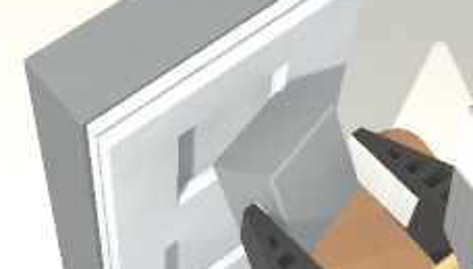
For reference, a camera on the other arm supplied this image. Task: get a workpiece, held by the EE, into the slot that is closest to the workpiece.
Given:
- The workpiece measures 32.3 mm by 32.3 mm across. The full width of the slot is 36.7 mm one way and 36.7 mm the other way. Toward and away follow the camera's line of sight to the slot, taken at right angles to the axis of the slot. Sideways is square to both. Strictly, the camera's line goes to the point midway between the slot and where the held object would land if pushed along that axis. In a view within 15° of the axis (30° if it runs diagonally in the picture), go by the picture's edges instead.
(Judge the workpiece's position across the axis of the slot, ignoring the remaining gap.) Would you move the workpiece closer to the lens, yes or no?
No
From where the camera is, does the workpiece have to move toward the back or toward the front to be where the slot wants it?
back
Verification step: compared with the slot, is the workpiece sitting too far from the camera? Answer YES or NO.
NO
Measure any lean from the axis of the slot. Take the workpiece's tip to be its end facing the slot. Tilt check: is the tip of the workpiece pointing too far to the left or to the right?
left
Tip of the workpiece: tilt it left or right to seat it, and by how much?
Right by 25.1°
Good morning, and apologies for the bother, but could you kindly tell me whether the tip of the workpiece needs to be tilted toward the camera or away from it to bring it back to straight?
Toward
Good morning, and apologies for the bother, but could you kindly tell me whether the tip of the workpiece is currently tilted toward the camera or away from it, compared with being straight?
Away
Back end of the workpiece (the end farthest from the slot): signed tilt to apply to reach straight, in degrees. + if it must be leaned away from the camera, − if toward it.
19.6°
